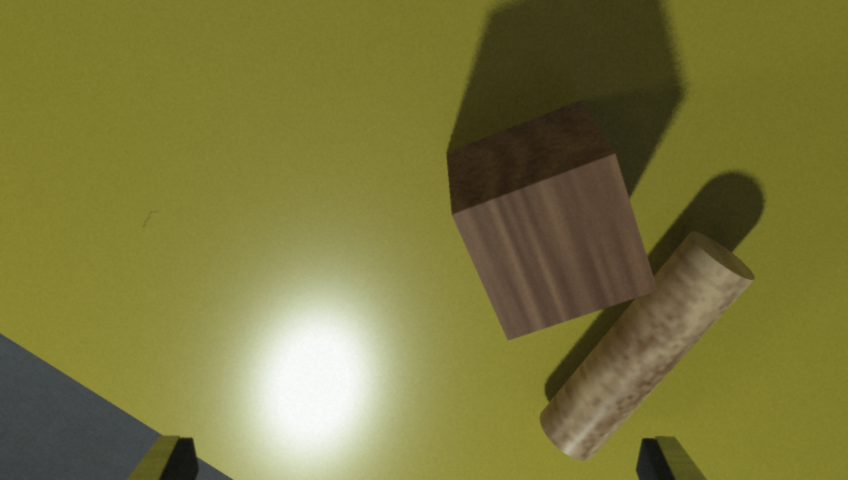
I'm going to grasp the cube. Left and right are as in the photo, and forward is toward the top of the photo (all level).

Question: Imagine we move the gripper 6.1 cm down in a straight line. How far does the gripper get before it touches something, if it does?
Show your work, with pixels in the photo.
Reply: Path of the gripper's tip: (417, 452) to (418, 265)
Height above the table: 11.7 cm to 5.6 cm
Nothing is in the way.
Answer: All the way
